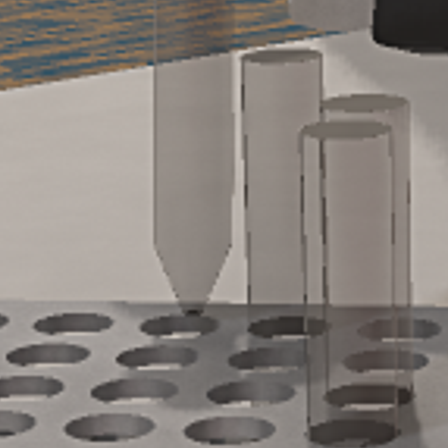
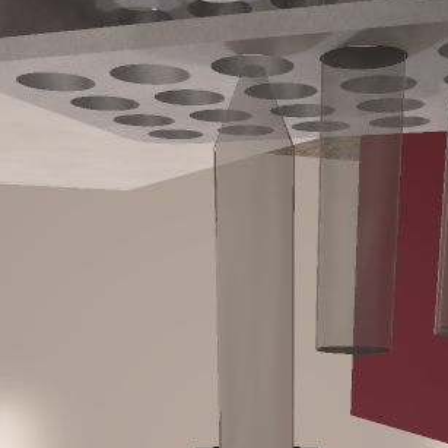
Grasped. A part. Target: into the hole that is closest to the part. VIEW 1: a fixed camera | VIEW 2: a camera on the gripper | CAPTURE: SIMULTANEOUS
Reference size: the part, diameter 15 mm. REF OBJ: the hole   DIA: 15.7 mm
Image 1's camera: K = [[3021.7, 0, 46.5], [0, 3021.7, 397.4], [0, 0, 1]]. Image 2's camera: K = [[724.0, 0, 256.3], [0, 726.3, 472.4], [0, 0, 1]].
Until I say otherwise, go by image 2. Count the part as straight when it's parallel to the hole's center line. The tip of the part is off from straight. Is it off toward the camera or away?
away
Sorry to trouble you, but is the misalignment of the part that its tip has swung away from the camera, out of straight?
Yes
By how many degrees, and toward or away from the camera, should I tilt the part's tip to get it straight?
4 degrees, toward the camera.
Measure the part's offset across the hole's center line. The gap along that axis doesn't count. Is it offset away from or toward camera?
Toward
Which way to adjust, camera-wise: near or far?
Far.
